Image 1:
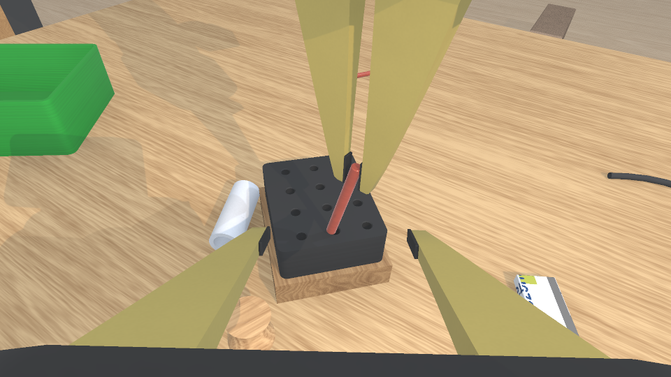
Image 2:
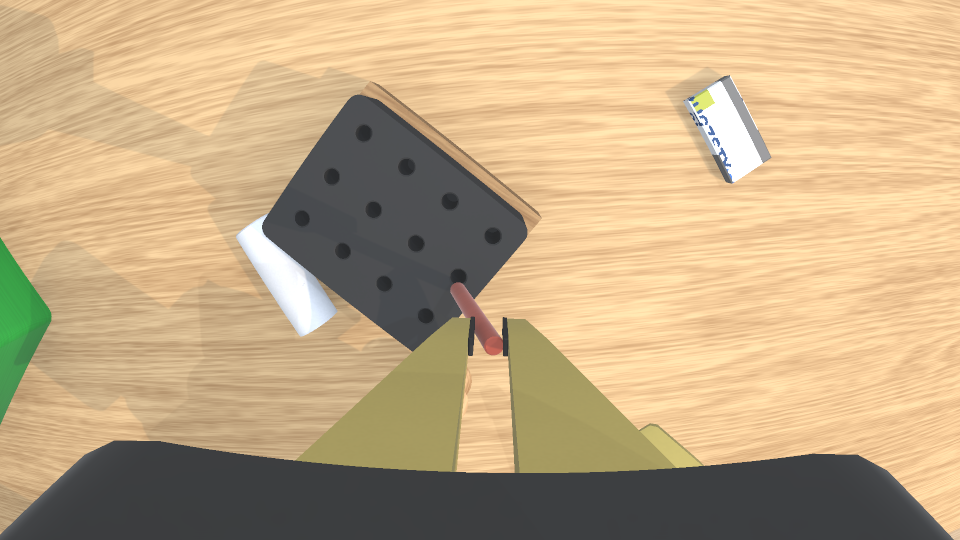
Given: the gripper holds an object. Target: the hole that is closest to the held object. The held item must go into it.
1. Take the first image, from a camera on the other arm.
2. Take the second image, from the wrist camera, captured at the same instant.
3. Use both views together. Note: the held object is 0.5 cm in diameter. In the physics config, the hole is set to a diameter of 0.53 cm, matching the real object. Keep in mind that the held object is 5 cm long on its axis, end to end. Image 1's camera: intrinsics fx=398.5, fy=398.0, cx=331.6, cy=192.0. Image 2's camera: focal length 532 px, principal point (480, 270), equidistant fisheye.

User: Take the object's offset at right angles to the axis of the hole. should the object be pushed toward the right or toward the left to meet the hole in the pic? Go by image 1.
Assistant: toward the right
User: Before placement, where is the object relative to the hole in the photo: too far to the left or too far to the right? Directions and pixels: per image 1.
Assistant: It's too far to the left.
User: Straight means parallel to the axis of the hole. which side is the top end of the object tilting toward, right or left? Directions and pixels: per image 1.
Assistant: right
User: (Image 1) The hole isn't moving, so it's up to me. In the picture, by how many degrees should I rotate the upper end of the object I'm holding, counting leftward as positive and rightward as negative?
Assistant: 12°
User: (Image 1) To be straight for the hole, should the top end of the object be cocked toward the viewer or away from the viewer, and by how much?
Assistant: Away from the viewer, 8°
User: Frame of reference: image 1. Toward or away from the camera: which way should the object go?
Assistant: Away from the camera
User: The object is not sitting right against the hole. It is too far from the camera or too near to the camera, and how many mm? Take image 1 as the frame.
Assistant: Too near to the camera, by 2.7 mm.
